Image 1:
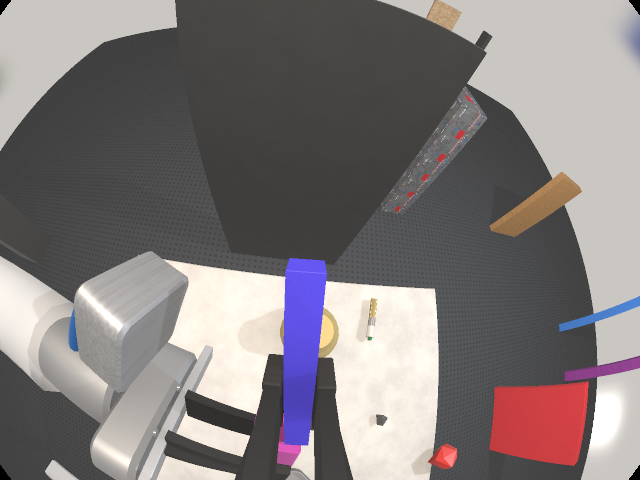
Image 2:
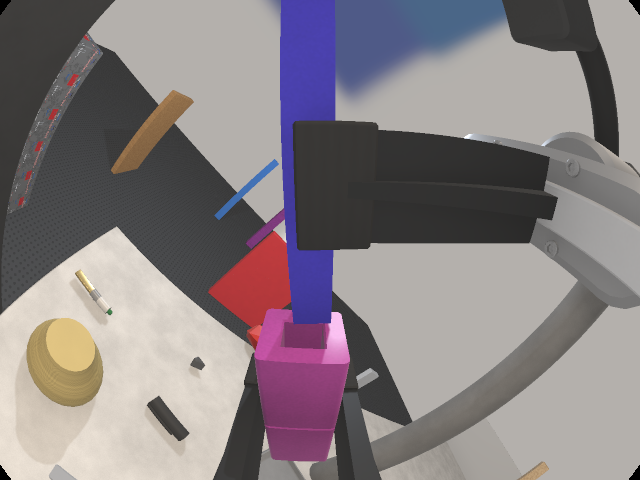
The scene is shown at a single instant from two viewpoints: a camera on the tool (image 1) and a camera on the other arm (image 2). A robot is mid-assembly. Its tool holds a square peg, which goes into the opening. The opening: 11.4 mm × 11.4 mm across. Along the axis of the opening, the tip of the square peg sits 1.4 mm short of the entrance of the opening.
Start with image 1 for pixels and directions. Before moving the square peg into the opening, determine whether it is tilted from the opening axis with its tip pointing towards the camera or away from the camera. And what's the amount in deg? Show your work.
If it were straight, the square peg would be seen about 27° from end-on
It's seen about 30° from end-on
Its rear end leans 30 - 27 = 3° away from the camera, so its tip points towards the camera
Final answer: Towards, 3°
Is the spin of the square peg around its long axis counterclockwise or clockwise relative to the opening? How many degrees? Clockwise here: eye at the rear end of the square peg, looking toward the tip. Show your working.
Across its tip, its midline runs from (285, 435) to (308, 436)
Matched to the opening, that would run from (285, 435) to (308, 437)
So it's rolled about 1° counterclockwise
Final answer: Counterclockwise, 1°
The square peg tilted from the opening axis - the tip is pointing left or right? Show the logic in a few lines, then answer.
Tip at (296, 436)
50 mm back along its center line: (300, 365)
If it were straight, that would be at (324, 376)
The difference has a component of 26.1 px left
At about 2.93 px/mm, that's 26.1 / 2.93 = 8.9 mm
Its rear end leans asin(8.9 / 50) = 10° that way, so its tip points right
Final answer: Right
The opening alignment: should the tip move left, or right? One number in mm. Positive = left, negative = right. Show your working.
Tip at (296, 436), opening at (277, 430)
Gap along the axis ≈ 1.4 mm
Pushed straight in, it lands at (296, 437)
Its miss has a component of 19.7 px right
Scale that way ≈ 2.11 px/mm
Offset = 19.7 / 2.11 = 9.3 mm
Final answer: 9.3
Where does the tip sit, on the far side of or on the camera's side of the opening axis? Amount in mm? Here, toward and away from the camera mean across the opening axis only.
Camera's side, 0.3 mm
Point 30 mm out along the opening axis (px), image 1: (287, 399)
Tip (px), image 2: (311, 311)
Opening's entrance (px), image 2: (303, 333)
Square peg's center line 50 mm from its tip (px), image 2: (308, 133)
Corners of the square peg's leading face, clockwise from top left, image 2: (294, 300), (328, 299), (331, 323), (293, 324)
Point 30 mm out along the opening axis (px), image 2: (308, 225)
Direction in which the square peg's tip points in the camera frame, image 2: [0.00, 0.90, 0.44]
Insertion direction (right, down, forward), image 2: [-0.07, 0.96, 0.28]
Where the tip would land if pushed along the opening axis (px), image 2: (311, 315)
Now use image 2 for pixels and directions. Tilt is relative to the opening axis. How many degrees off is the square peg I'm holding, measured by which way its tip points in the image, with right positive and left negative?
4°
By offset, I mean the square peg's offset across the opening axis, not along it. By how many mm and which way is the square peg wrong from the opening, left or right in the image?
2.2 mm right
